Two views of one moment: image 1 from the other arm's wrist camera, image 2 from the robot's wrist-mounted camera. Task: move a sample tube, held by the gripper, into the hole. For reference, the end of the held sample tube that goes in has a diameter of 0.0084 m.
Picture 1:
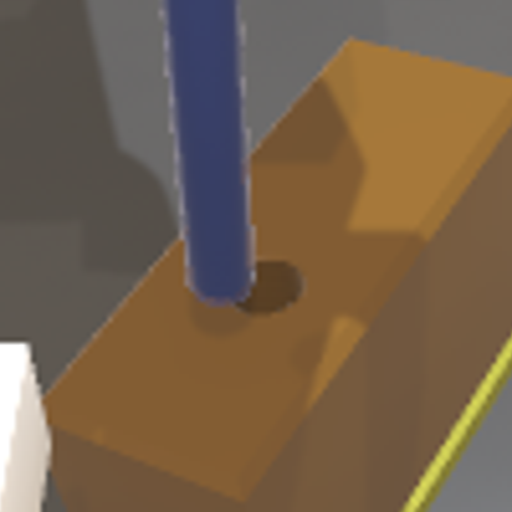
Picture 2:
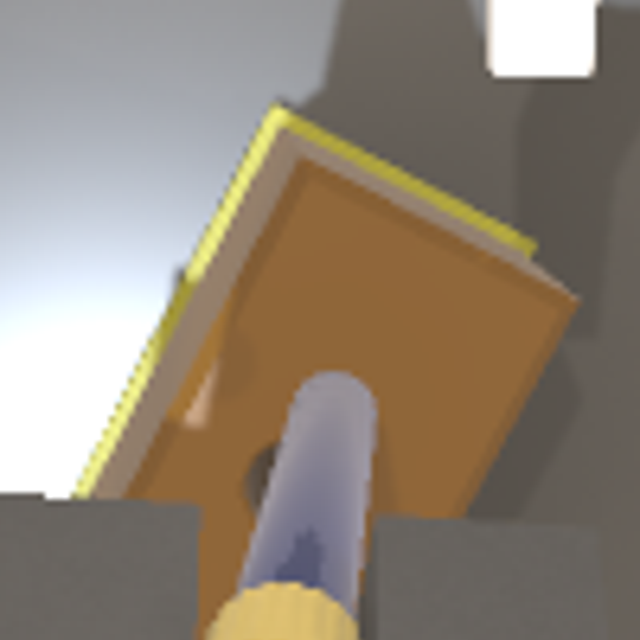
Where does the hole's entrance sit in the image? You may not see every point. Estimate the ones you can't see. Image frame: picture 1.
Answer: (265, 283)

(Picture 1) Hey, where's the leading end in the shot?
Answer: (221, 284)

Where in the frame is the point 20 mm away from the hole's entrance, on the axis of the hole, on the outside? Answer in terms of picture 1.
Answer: (241, 169)

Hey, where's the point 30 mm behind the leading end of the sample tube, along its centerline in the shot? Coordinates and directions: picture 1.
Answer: (207, 91)

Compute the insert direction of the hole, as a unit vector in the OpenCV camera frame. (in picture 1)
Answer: [0.10, 0.71, 0.70]

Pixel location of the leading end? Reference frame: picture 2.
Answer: (334, 411)

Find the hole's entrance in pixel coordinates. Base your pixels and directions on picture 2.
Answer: (295, 488)

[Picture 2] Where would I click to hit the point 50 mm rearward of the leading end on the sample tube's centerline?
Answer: (309, 537)

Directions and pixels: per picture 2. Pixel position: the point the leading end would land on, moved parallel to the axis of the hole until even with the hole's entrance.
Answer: (326, 391)

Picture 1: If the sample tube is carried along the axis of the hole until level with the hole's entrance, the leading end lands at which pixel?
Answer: (235, 342)

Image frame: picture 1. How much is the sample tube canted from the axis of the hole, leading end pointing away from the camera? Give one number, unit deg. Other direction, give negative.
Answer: +2

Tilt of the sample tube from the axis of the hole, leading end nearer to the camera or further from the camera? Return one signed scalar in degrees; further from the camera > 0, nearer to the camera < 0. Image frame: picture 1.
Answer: +2

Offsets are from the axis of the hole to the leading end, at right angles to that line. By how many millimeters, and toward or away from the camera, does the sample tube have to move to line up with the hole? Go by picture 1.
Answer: 9.3 mm away from the camera.

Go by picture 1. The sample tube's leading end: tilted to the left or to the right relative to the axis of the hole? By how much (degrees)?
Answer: left, 6°

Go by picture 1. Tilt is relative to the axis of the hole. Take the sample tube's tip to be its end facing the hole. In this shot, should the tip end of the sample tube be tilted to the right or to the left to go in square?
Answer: It should be tilted to the right.
